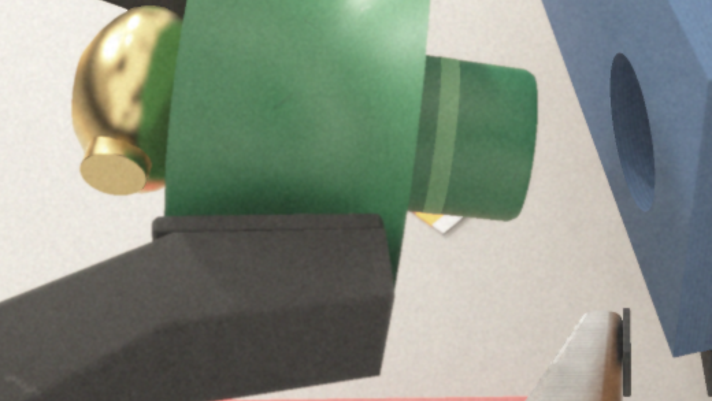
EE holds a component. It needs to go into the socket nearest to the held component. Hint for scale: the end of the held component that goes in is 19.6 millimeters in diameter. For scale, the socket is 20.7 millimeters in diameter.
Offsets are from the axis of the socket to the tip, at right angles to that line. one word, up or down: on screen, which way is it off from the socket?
up
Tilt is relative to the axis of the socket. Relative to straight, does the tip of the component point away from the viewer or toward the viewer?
away
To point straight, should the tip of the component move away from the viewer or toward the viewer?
toward
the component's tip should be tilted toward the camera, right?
yes
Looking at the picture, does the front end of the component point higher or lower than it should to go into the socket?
lower
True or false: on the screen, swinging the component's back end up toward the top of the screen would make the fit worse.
True
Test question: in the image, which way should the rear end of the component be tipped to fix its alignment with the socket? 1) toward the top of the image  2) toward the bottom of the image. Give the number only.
2
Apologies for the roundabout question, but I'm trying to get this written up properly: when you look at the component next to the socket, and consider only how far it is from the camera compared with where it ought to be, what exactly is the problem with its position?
It's too far from the camera
